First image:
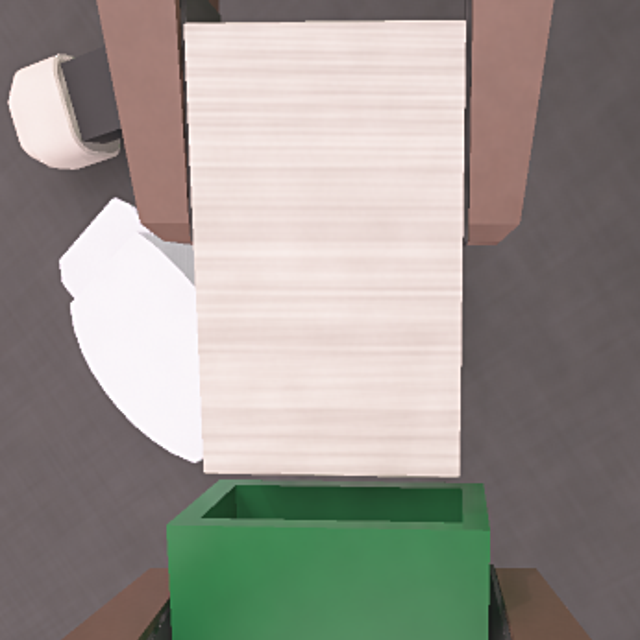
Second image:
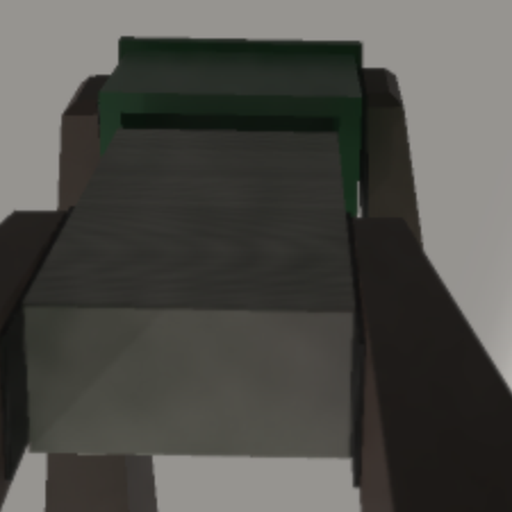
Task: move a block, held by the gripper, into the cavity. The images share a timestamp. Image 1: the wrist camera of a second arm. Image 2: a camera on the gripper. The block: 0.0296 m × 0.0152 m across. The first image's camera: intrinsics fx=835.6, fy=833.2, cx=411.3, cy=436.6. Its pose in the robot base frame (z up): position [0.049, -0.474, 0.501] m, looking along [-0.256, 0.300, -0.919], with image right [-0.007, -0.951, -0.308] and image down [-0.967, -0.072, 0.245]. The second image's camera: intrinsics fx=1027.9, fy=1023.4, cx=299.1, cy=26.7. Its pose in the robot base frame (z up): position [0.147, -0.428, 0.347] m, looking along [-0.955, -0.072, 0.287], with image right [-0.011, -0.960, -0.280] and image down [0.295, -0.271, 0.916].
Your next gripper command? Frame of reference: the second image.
It's lined up and straight, so slide it straight in.
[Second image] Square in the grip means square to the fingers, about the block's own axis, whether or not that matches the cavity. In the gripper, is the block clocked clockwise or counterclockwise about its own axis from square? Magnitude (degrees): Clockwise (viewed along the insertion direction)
0°
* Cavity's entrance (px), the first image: [339, 502]
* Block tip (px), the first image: [339, 461]
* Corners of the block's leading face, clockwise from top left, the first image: [203, 474], [237, 448], [458, 451], [459, 477]
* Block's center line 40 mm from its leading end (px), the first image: [335, 123]
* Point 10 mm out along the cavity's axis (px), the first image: [338, 423]
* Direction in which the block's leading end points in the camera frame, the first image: [0.00, 0.98, 0.19]
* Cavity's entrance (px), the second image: [230, 169]
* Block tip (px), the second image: [227, 182]
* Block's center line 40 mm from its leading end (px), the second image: [198, 333]
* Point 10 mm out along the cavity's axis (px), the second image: [224, 196]
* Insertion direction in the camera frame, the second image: [0.00, -0.23, 0.97]
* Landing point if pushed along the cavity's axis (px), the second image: [230, 169]
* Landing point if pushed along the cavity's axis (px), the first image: [339, 502]
